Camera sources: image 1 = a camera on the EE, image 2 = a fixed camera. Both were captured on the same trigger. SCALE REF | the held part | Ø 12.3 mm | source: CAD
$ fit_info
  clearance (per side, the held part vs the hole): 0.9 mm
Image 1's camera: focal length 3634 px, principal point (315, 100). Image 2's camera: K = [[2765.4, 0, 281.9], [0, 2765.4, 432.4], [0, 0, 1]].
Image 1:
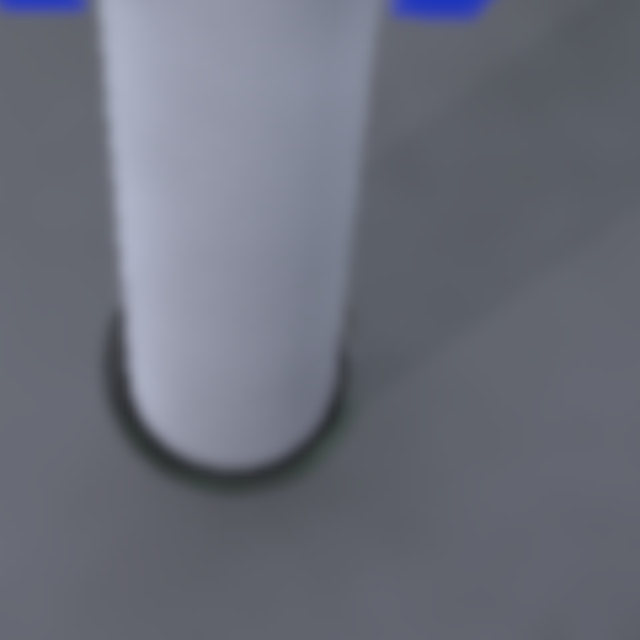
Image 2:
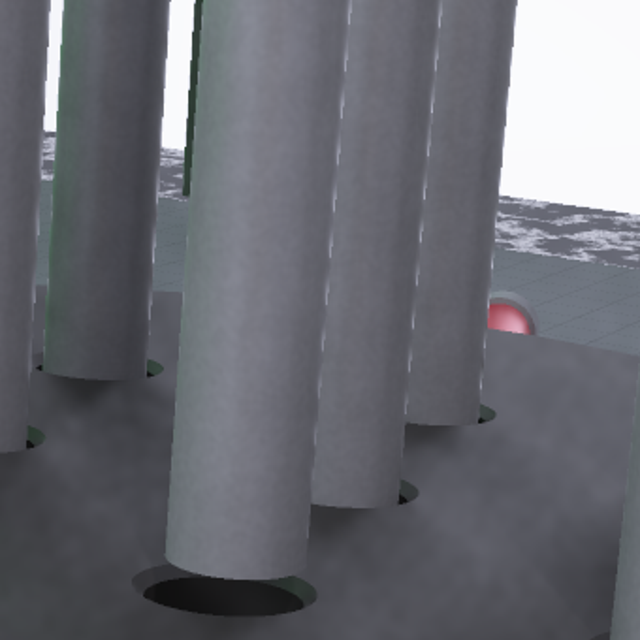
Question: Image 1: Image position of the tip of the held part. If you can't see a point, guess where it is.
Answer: (233, 367)

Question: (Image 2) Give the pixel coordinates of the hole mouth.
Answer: (224, 588)

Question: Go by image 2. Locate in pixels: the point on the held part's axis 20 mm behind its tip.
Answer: (252, 333)

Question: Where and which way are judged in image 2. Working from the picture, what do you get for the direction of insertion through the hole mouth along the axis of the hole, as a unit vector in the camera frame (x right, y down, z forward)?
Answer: [-0.07, 0.97, 0.23]

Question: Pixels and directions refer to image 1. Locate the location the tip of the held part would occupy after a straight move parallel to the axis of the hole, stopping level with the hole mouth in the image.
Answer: (233, 380)

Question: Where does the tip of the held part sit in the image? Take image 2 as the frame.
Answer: (235, 559)

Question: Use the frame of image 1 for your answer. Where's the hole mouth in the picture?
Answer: (234, 365)

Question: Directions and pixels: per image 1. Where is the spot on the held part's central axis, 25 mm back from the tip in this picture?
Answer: (235, 244)

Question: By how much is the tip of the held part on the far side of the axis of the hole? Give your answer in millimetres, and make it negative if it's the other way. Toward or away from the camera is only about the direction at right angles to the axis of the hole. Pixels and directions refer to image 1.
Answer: -0.9

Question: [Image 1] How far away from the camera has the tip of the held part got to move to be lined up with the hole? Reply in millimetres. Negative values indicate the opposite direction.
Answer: 0.9

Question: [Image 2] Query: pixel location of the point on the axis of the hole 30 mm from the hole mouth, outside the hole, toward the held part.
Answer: (249, 248)

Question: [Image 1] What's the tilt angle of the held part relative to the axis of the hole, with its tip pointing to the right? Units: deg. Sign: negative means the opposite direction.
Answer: 0

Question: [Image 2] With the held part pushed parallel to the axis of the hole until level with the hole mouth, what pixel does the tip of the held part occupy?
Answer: (233, 590)

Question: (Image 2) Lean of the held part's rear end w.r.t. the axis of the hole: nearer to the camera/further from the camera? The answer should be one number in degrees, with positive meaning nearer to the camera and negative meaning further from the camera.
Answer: 0

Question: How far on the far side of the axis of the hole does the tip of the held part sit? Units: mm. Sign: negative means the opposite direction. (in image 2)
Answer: -0.5
